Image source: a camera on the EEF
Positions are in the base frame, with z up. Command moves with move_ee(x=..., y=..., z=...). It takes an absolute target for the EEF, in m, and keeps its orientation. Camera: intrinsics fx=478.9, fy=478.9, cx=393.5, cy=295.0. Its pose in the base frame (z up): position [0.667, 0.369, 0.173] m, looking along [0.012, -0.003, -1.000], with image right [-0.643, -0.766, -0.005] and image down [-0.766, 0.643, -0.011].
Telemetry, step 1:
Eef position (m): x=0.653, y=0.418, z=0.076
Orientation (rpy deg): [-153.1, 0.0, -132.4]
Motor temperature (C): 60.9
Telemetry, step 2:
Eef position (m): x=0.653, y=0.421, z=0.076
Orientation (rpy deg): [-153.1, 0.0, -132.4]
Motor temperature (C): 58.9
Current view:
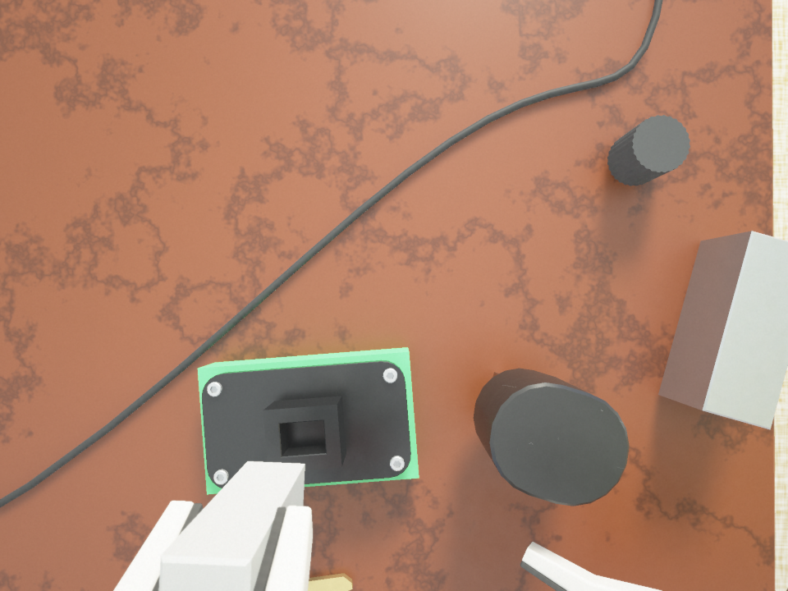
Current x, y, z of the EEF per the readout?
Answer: x=0.653, y=0.421, z=0.076
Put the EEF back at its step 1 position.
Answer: move_ee(x=0.653, y=0.418, z=0.076)
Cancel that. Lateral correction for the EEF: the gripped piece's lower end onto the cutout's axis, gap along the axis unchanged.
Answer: move_ee(x=0.654, y=0.422, z=0.076)
